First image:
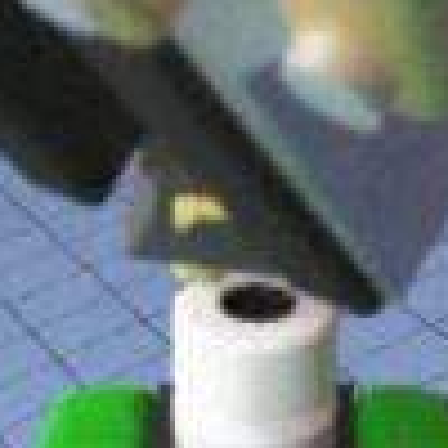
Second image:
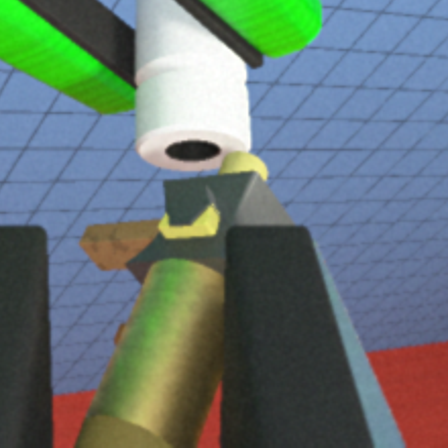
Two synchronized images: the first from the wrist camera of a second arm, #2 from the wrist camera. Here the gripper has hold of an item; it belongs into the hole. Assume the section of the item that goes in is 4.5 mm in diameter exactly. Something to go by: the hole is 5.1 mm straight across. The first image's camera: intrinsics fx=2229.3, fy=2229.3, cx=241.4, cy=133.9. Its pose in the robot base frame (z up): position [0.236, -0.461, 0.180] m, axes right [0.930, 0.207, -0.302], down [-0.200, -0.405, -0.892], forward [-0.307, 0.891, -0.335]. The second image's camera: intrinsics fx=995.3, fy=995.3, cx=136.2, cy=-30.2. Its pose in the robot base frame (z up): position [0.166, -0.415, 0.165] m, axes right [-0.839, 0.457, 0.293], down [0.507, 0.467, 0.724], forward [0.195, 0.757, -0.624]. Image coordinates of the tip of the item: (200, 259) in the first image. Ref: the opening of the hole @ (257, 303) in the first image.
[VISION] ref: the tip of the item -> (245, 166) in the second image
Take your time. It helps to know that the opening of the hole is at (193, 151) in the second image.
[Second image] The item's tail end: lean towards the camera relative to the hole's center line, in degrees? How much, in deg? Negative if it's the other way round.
17

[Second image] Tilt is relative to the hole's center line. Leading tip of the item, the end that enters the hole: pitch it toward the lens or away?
Toward the lens

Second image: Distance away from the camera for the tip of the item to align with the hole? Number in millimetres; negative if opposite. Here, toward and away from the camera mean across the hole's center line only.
-0.5

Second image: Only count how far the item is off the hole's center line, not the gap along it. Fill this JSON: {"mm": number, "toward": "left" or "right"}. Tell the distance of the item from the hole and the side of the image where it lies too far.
{"mm": 5.0, "toward": "right"}

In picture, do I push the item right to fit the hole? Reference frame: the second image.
No

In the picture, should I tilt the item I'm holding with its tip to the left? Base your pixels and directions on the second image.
Yes

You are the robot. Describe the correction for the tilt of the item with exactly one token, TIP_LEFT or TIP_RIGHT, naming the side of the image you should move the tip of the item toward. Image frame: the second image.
TIP_LEFT
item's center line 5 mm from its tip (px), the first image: (210, 216)
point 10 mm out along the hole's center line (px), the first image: (259, 170)
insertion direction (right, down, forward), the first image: [-0.01, 0.90, 0.43]
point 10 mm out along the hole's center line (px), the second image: (196, 253)
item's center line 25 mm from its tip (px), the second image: (151, 404)
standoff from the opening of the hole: 1.5 mm
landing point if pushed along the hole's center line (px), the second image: (244, 151)
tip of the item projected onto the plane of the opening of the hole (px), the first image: (200, 279)
